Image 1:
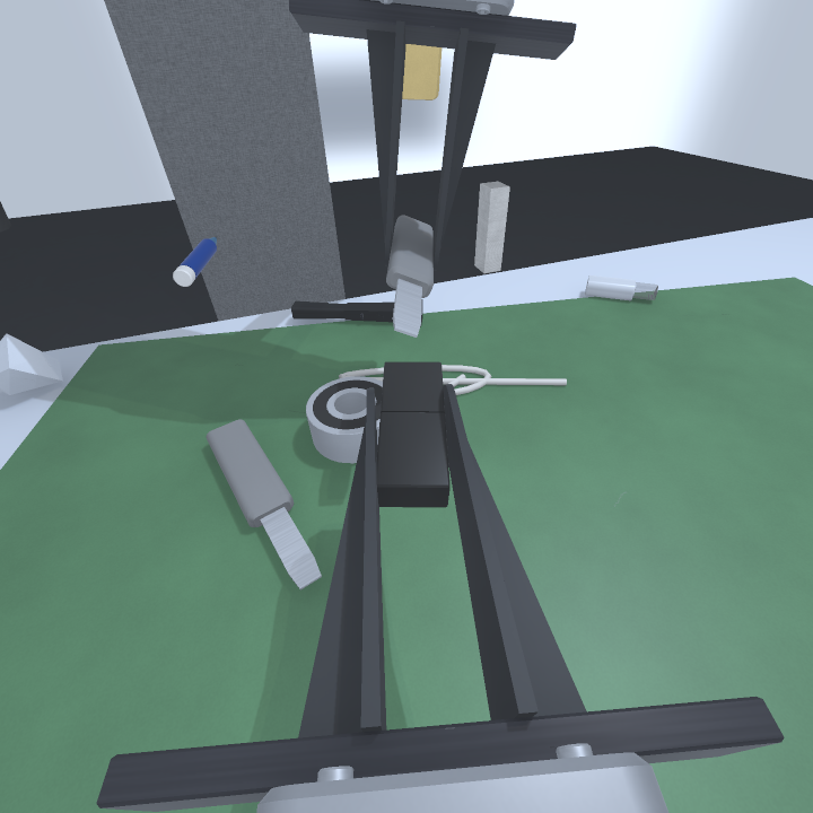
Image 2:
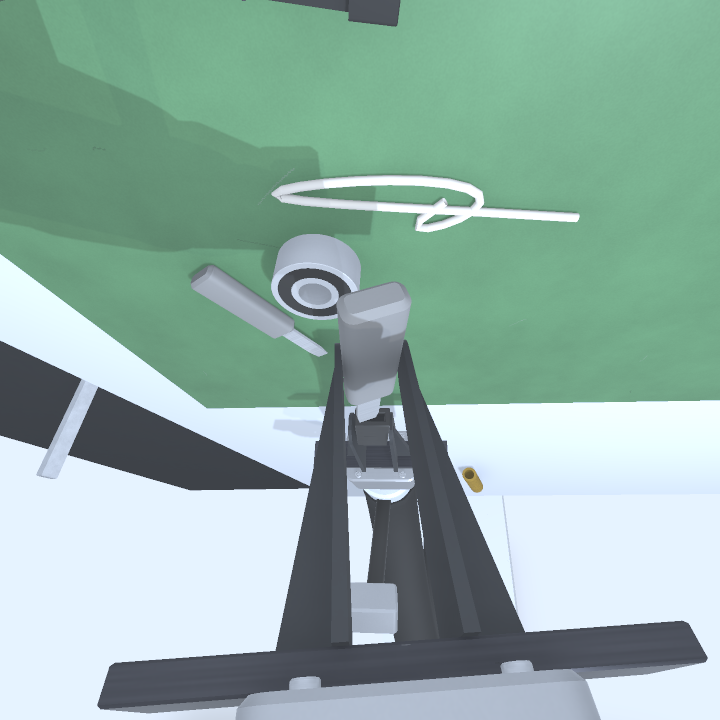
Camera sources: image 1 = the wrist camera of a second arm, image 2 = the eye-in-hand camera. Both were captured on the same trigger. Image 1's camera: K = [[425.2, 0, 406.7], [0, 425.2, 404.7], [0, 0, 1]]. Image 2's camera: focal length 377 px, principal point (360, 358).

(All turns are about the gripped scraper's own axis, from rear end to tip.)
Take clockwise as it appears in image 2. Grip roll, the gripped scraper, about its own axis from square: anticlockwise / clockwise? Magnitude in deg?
16° anticlockwise
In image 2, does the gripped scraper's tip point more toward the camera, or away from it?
away
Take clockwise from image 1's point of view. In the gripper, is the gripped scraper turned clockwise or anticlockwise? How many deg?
16° clockwise
